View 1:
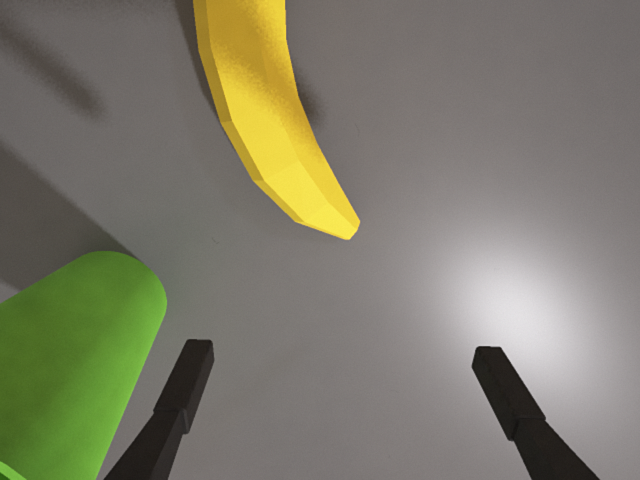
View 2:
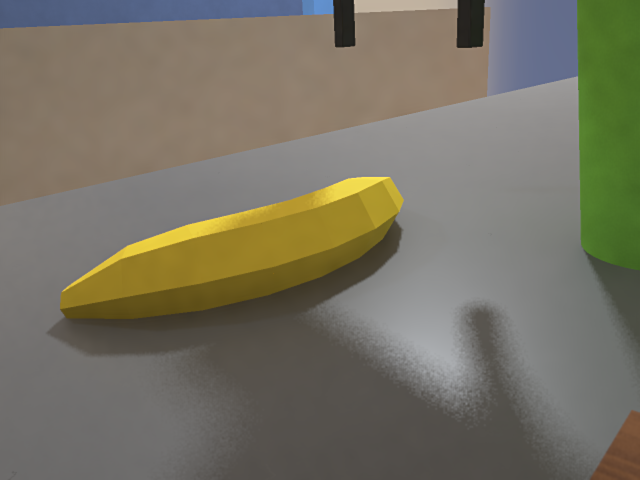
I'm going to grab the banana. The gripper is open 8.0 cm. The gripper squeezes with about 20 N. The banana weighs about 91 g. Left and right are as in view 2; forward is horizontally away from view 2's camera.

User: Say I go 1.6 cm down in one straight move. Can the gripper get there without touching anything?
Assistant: Yes
